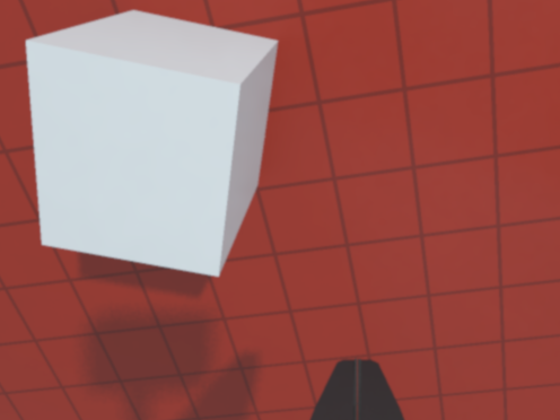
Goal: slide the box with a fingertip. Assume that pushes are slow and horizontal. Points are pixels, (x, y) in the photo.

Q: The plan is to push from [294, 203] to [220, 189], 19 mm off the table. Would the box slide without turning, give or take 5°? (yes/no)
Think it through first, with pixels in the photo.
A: In the photo, it goes mostly left.
The center of mass is at [172, 131]. Projected to the push's height, it's at [190, 114].
The push's line passes below the center of mass.
Pushing left, below the center of mass, turns it clockwise.
Answer: no
